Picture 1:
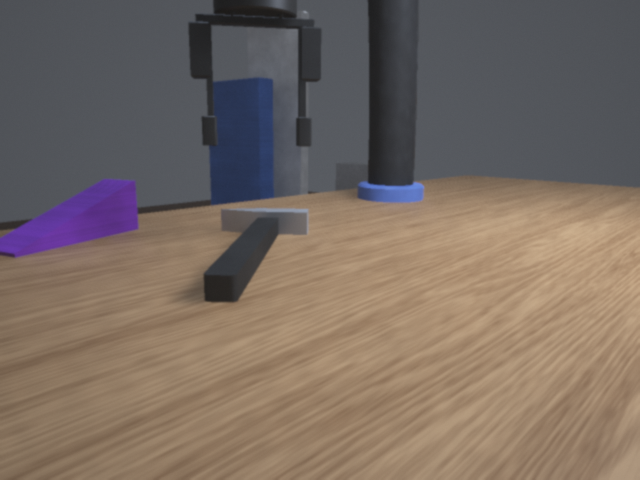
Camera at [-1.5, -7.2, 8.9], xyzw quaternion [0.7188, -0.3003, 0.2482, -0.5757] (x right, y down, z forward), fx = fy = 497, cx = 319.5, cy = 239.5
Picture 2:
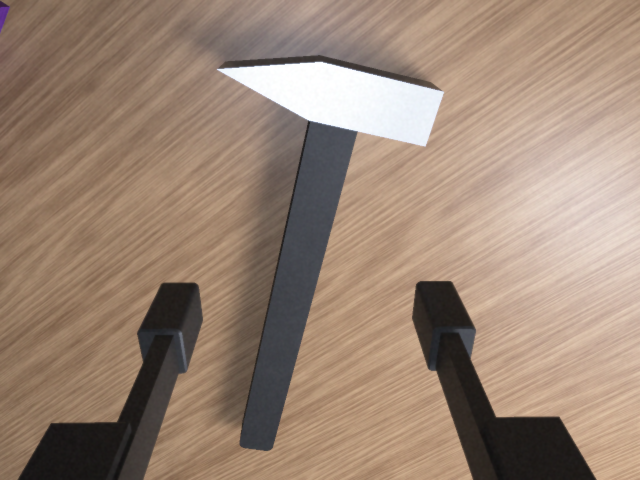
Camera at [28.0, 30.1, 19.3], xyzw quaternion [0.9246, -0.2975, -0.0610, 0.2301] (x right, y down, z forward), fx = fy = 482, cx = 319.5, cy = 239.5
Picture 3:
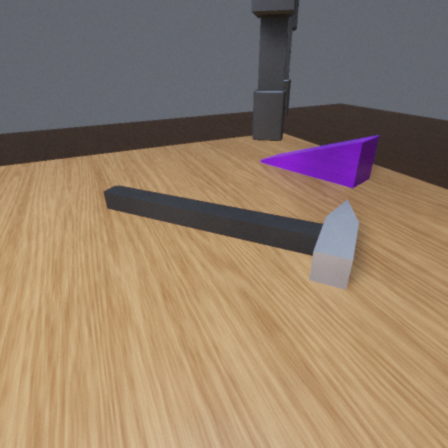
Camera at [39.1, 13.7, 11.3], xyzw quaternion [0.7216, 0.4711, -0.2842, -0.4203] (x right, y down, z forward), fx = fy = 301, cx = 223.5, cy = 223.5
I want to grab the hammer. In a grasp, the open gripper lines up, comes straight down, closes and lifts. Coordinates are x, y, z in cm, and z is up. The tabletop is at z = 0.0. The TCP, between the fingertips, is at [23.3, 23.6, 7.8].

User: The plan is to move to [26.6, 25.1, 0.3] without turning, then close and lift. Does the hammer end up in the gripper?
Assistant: Yes.

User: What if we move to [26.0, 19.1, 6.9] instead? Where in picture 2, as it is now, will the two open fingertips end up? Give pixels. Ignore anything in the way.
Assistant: [363, 340] and [548, 338]

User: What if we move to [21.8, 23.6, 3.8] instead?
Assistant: [190, 260] and [356, 259]

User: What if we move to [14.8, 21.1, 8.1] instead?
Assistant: [62, 475] and [239, 472]

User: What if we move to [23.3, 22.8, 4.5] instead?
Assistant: [234, 264] and [406, 263]

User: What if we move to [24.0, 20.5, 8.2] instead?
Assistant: [286, 369] and [487, 367]

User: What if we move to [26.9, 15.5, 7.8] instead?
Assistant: [446, 414] and [625, 411]

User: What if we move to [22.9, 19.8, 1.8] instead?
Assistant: [280, 286] and [421, 285]

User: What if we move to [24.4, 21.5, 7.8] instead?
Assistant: [276, 333] and [479, 331]
